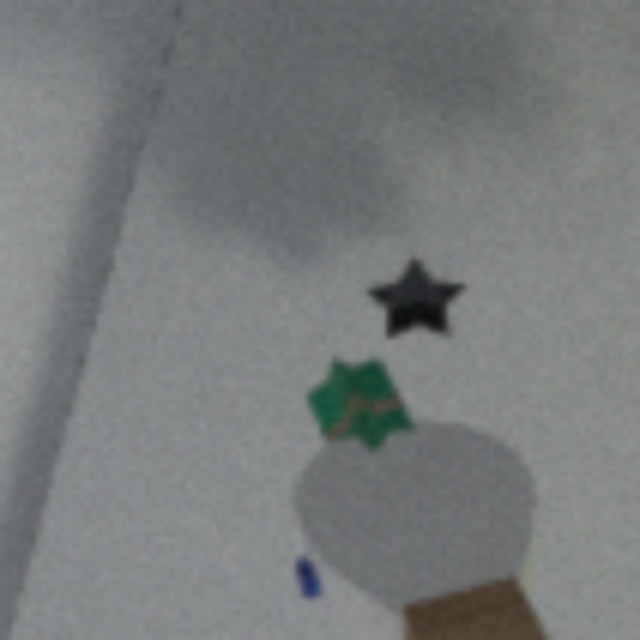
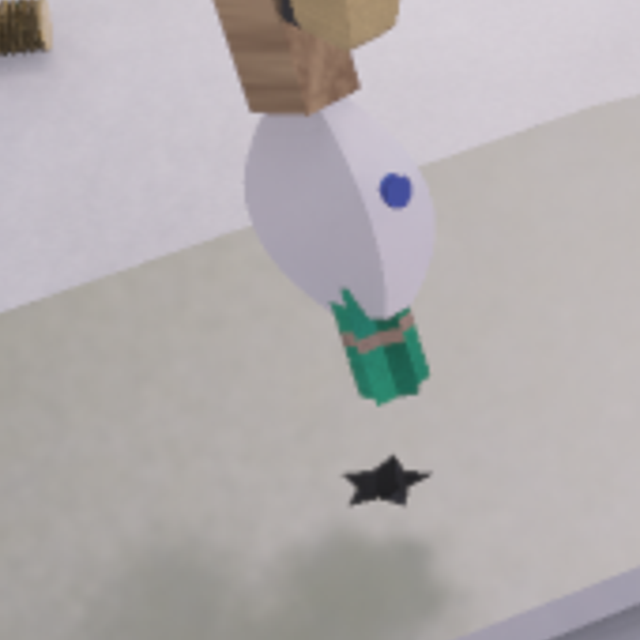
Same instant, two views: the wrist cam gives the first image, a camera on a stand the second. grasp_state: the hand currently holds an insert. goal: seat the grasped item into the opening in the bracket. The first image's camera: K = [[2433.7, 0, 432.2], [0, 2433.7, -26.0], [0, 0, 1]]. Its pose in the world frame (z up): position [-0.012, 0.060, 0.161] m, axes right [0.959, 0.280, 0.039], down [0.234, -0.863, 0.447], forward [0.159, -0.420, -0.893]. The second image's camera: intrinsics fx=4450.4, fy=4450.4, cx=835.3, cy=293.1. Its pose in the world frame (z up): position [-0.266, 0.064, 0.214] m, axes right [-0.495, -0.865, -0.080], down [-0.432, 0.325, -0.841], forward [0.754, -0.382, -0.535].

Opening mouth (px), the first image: (416, 301)
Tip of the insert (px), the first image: (346, 384)
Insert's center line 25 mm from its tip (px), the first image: (459, 622)
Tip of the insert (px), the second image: (396, 391)
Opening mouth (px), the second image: (384, 482)
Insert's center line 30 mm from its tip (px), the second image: (287, 43)
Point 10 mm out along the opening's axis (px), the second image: (367, 382)
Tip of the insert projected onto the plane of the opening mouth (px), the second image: (416, 512)
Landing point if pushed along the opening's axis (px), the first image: (345, 289)

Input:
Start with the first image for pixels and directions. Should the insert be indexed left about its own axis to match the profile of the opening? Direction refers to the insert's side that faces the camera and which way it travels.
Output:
No

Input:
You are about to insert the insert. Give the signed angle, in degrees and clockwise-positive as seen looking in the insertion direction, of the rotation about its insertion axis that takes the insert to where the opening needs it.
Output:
+19°

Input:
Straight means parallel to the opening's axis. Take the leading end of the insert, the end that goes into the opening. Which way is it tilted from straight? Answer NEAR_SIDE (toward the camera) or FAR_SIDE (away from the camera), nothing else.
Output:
NEAR_SIDE

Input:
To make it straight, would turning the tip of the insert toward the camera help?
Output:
No

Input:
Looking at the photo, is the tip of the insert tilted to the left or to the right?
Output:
To the left.

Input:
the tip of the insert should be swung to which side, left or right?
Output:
right

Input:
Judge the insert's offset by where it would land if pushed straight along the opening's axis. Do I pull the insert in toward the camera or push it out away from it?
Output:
Push it out away from the camera, 1 mm.

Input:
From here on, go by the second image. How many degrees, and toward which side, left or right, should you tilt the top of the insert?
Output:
8 degrees, right

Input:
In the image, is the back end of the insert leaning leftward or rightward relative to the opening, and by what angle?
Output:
Leftward, 8°

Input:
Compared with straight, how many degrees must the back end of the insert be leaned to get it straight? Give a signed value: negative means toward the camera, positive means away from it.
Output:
-14°
